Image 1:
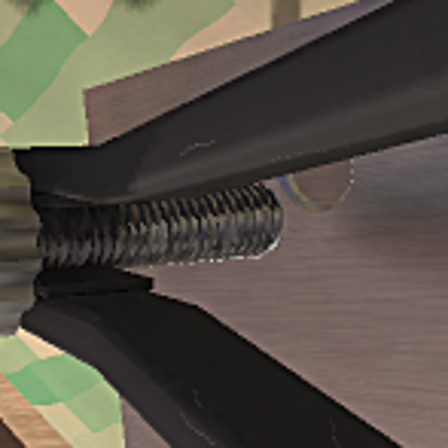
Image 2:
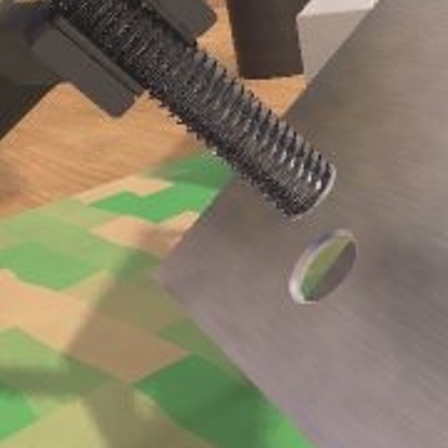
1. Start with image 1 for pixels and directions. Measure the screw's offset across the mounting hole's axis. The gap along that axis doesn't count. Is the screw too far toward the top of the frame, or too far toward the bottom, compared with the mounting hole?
Too far toward the bottom
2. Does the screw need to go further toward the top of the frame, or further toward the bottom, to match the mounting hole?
Further toward the top
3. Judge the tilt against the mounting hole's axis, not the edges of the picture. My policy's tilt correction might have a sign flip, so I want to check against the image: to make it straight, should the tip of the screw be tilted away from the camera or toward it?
The tip should be tilted toward the camera.
